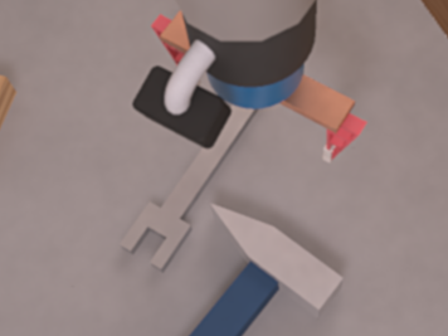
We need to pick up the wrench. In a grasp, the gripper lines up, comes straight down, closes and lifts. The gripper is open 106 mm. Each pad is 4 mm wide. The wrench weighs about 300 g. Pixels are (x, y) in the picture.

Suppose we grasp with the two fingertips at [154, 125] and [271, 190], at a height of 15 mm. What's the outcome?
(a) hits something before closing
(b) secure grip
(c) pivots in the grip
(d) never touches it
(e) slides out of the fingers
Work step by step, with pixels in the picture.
Way in: clear.
Between the pads: nothing. They close 5 mm short of it.
Answer: d
